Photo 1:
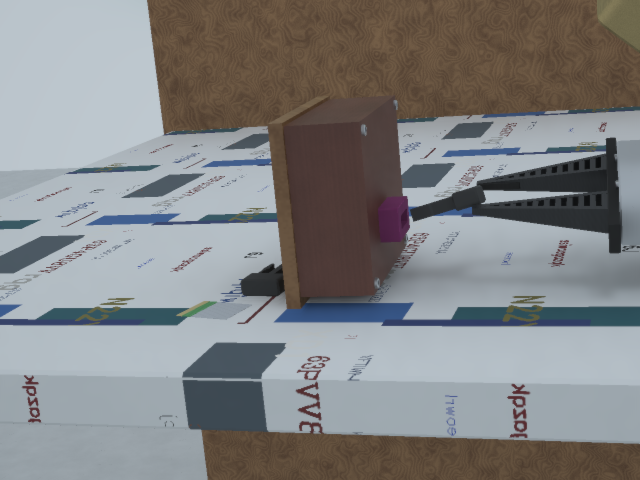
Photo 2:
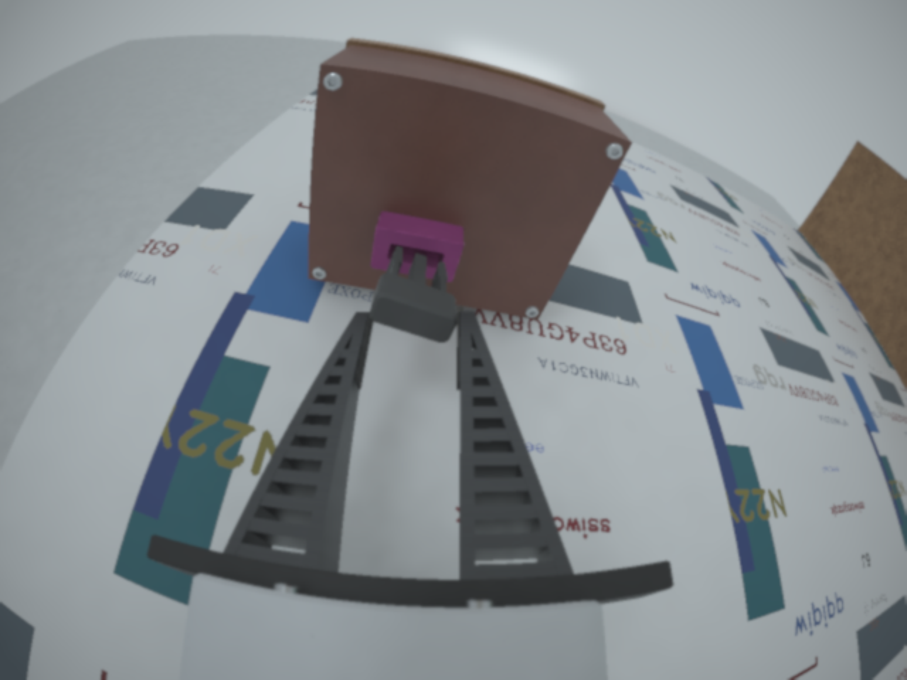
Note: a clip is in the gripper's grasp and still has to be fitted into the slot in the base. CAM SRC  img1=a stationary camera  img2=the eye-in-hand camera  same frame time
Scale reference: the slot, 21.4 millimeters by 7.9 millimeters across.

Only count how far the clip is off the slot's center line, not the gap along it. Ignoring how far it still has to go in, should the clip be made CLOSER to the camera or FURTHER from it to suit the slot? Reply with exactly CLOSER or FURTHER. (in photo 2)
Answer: FURTHER
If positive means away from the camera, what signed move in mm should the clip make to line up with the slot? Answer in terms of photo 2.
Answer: +1.8 mm
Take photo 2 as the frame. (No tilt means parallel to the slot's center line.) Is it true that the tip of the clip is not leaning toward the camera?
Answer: Yes
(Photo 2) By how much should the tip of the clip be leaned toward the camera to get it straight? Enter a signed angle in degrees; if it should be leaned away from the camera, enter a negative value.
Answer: 15°
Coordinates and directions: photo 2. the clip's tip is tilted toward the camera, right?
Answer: no
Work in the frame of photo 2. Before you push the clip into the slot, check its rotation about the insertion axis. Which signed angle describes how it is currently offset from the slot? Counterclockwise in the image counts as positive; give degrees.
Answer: -9°
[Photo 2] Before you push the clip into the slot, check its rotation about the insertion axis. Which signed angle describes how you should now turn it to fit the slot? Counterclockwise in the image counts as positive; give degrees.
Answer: +9°
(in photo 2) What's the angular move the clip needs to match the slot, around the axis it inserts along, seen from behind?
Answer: 9 degrees counterclockwise
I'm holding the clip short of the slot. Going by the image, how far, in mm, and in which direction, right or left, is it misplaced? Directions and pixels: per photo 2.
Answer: 1.2 mm, right
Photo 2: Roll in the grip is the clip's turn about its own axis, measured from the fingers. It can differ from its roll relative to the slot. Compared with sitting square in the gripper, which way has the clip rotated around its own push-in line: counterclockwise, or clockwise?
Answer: It has rotated clockwise, by 23 degrees.
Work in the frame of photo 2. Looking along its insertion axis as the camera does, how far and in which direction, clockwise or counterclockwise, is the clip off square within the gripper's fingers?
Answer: It's 23° clockwise off square in the fingers.
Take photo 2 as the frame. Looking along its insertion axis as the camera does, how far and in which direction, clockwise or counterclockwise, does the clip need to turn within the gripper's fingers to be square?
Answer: It needs to turn 23° counterclockwise in the fingers.
